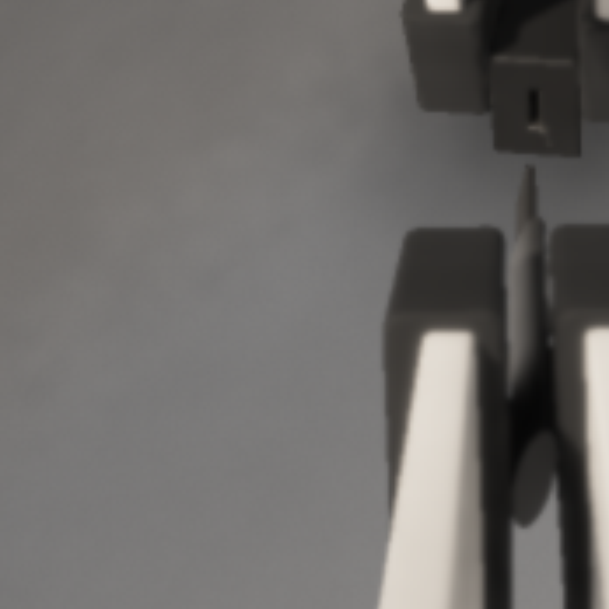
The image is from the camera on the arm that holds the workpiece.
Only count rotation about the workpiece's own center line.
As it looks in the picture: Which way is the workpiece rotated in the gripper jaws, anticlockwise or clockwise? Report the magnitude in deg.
clockwise, 14°
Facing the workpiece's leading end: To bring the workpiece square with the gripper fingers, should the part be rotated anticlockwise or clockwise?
clockwise
